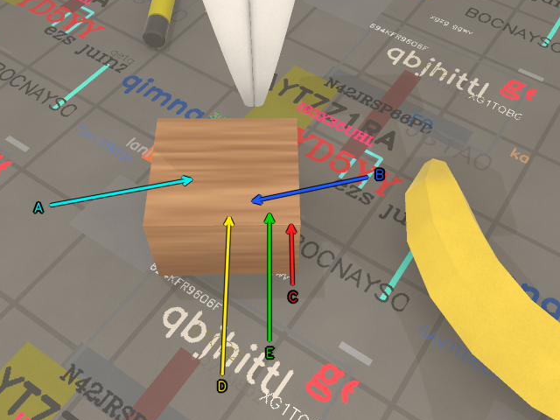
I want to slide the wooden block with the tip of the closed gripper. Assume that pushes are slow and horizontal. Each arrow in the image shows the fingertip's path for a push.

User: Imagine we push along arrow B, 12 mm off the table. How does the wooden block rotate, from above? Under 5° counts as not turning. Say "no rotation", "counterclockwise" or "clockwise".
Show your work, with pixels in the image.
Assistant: The push goes from (367, 177) to (253, 201).
In the image, it goes mostly left.
The center of mass is at (228, 196). Projected to the push's height, it's at (229, 205).
The push's line passes through the center of mass.
Pushing left, through the center of mass, slides it with almost no turn.
Answer: no rotation
